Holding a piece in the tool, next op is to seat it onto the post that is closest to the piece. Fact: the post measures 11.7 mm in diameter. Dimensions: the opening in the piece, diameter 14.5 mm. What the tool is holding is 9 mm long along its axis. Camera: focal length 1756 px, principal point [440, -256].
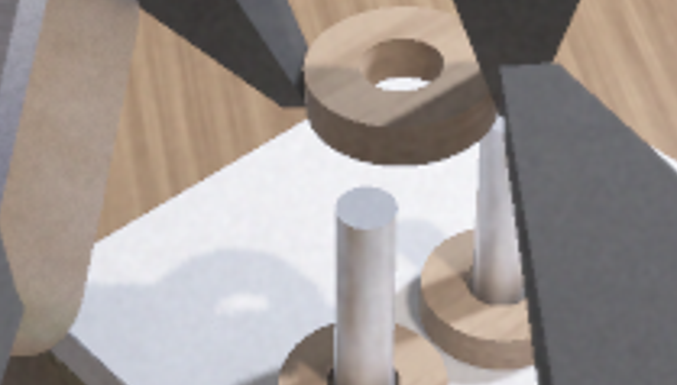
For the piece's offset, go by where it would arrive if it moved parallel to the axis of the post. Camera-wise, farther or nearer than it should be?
Nearer

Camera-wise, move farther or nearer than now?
Farther

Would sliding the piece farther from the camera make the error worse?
No

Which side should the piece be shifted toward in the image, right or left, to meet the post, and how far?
Left, 6 mm

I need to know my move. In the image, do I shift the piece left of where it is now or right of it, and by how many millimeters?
Left of it, 6 mm

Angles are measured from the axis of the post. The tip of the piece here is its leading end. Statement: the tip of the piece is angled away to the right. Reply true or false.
true

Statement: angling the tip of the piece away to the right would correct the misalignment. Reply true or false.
false
